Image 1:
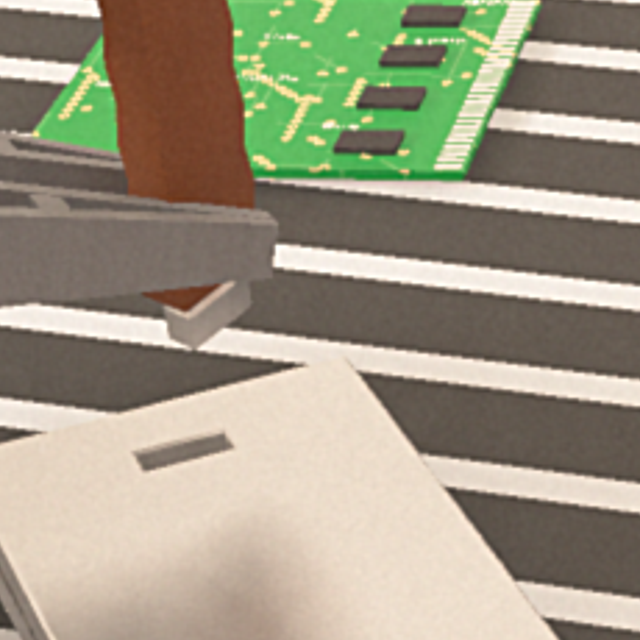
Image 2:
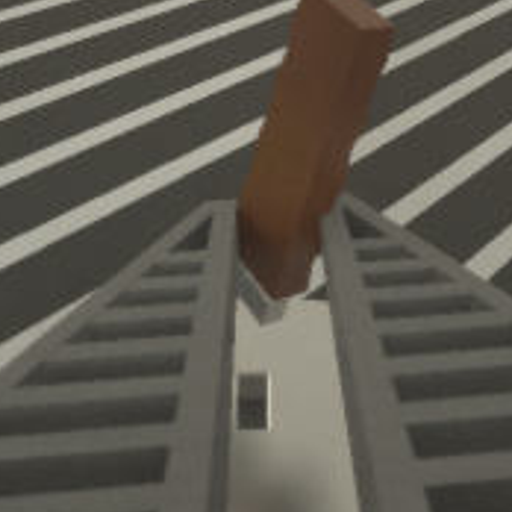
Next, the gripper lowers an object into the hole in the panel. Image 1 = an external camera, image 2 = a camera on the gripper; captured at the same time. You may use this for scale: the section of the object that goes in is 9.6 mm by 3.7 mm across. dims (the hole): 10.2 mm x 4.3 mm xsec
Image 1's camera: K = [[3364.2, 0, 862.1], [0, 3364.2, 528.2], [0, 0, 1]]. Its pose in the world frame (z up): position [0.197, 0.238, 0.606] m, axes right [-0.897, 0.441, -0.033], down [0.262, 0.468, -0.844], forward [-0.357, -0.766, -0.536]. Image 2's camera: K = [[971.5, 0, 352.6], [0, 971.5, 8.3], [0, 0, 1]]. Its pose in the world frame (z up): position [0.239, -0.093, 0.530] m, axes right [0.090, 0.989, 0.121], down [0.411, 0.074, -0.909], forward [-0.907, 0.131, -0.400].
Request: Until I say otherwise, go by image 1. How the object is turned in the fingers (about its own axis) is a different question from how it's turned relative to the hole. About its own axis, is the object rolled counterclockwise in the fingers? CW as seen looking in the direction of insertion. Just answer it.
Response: Yes

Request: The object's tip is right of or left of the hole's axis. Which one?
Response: Right

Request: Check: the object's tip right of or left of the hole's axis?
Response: Right

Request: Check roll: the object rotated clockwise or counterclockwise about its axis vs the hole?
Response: Counterclockwise

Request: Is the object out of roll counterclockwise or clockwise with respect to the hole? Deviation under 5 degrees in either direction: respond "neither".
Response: Counterclockwise

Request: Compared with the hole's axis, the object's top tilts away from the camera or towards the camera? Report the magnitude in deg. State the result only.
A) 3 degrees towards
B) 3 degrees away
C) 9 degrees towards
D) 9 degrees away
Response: C

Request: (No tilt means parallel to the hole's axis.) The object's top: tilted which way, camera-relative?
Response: Toward the camera.

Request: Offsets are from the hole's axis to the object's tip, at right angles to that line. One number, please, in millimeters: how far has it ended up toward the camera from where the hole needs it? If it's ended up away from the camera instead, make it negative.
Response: -2.0 mm

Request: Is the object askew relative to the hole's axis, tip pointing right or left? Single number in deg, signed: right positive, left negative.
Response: 0

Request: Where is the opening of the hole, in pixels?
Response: [185, 449]

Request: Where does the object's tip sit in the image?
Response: [210, 323]

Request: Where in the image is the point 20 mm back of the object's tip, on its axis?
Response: [188, 173]

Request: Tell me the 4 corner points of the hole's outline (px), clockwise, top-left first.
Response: [134, 452], [224, 429], [235, 446], [145, 470]

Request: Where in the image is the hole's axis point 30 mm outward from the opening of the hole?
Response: [145, 206]

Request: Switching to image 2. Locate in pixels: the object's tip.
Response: [254, 301]

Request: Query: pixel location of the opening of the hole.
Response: [253, 400]

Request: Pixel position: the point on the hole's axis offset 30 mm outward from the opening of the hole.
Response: [270, 236]

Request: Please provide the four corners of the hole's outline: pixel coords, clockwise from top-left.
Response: [239, 373], [267, 374], [268, 427], [238, 427]

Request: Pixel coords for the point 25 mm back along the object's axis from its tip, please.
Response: [298, 165]

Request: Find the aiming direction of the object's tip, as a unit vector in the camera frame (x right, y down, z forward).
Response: [-0.28, 0.87, 0.40]

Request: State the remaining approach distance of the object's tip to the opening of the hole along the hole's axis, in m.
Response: 0.0141 m

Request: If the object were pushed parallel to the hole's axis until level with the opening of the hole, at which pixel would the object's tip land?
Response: [247, 373]

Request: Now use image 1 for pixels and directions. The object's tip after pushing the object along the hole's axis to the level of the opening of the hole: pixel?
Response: [228, 433]

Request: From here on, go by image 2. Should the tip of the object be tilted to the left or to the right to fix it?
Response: The tip should be tilted to the right.
